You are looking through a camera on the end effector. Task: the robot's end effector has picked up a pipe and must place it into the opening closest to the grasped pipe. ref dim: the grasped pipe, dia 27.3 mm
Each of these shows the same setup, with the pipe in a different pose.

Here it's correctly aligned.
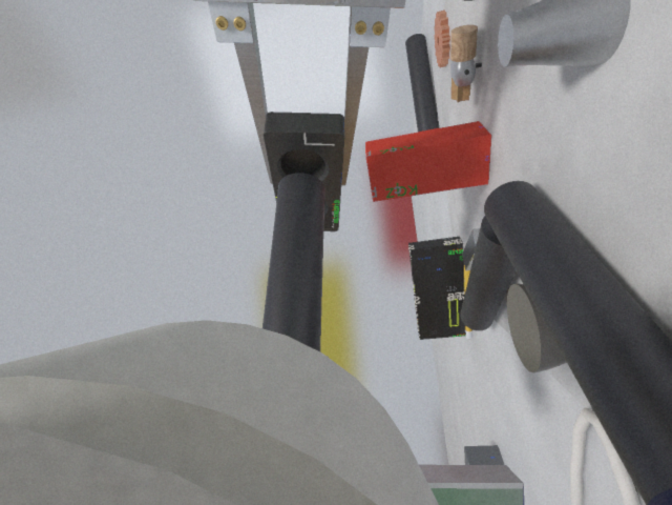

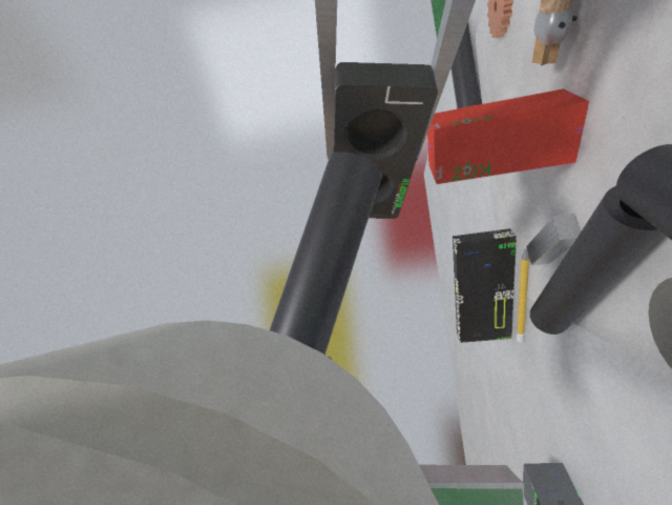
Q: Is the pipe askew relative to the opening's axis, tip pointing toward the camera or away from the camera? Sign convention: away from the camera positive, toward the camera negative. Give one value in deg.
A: -19
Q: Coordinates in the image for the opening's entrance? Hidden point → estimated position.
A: (375, 136)
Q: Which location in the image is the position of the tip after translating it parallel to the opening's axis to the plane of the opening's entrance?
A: (354, 144)
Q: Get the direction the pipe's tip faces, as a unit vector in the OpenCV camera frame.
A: [0.31, -0.94, 0.15]
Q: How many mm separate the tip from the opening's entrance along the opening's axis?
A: 15 mm

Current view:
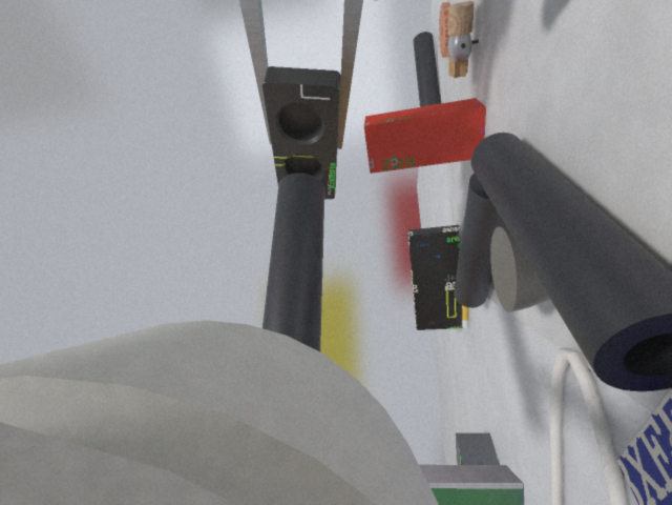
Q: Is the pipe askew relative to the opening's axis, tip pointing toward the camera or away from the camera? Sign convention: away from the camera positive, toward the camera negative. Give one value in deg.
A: -2
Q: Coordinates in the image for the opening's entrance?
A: (300, 125)
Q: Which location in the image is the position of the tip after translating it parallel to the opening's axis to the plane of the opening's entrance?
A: (309, 137)
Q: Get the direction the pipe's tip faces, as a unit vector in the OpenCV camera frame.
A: [0.01, -0.87, 0.50]
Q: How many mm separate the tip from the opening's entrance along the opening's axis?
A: 46 mm

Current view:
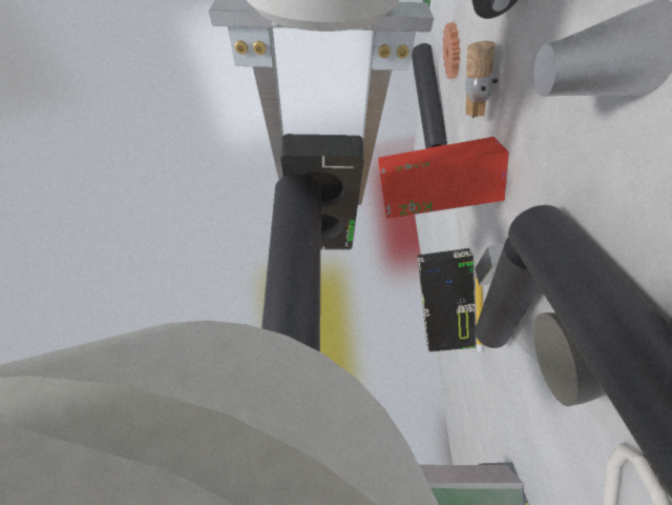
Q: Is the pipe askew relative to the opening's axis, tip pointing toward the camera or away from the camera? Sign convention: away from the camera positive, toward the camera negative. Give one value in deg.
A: 0
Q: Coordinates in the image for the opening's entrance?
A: (319, 190)
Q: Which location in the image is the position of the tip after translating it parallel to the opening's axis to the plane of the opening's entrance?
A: (298, 189)
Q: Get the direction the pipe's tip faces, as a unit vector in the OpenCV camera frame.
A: [-0.02, -0.86, 0.51]
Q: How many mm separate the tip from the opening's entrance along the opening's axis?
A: 1 mm

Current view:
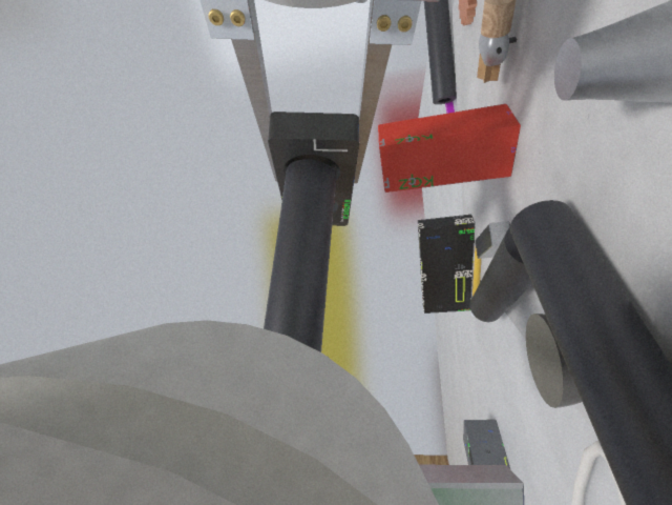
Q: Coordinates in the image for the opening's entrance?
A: (312, 172)
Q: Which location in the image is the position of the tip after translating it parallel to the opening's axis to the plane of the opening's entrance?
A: (311, 169)
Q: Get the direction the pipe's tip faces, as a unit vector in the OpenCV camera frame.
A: [0.07, -0.93, 0.35]
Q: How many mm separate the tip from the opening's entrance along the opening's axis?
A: 3 mm

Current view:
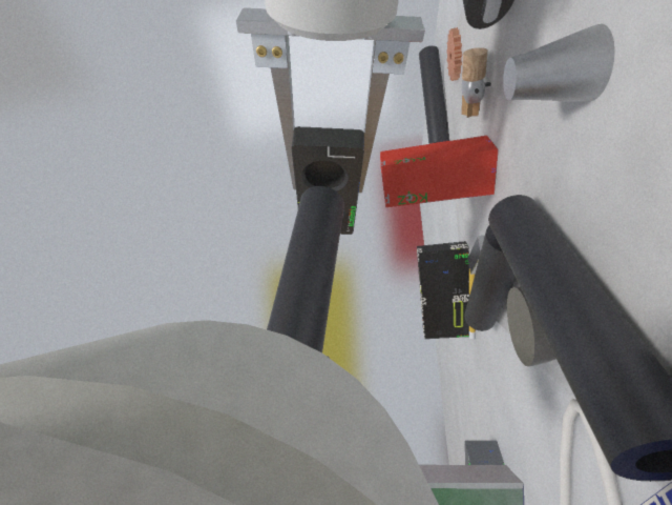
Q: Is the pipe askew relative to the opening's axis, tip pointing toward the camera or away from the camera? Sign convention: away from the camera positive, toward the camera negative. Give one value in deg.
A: +7
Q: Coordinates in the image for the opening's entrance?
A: (324, 177)
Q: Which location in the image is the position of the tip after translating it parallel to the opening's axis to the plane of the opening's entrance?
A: (324, 170)
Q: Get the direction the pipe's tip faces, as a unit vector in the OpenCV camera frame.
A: [0.12, -0.79, 0.60]
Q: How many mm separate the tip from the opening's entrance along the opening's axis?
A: 27 mm

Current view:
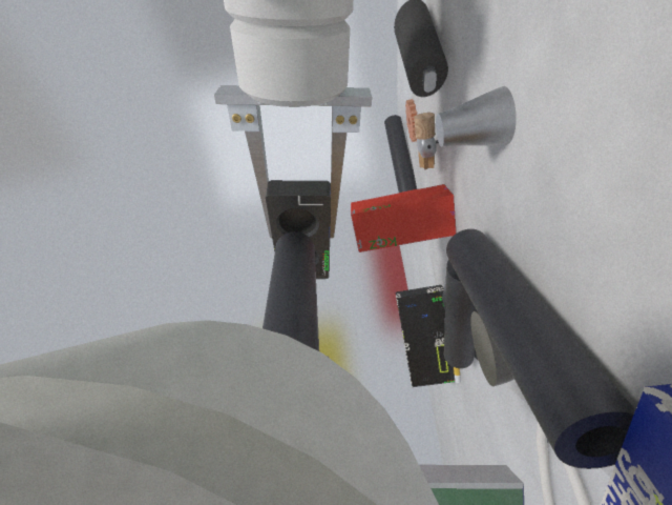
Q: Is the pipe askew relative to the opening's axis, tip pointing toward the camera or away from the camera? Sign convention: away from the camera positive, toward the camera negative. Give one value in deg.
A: +22
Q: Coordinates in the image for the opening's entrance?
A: (297, 224)
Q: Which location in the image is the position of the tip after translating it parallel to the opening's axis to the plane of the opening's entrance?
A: (296, 226)
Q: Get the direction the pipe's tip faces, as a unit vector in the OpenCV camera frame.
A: [-0.08, -0.48, 0.87]
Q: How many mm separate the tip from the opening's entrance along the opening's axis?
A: 22 mm

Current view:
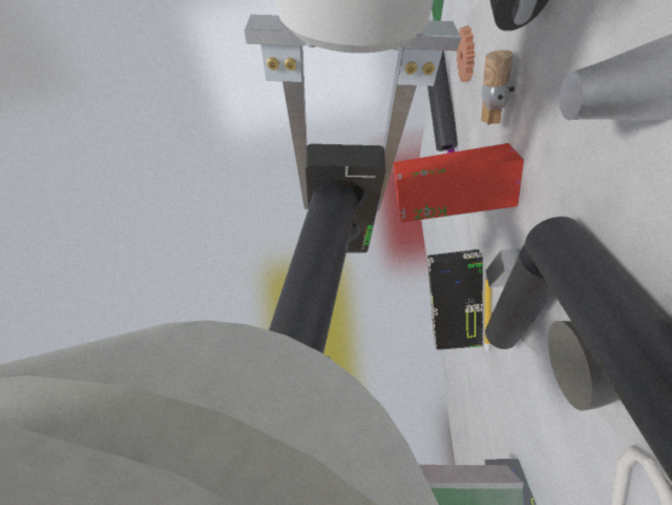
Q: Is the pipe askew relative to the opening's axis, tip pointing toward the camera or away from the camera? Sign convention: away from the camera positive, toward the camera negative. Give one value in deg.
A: +5
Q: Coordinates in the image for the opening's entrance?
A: (340, 197)
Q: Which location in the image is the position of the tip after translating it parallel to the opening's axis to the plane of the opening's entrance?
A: (335, 194)
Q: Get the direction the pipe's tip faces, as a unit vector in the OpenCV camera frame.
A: [0.20, -0.81, 0.54]
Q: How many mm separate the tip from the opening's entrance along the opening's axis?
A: 3 mm
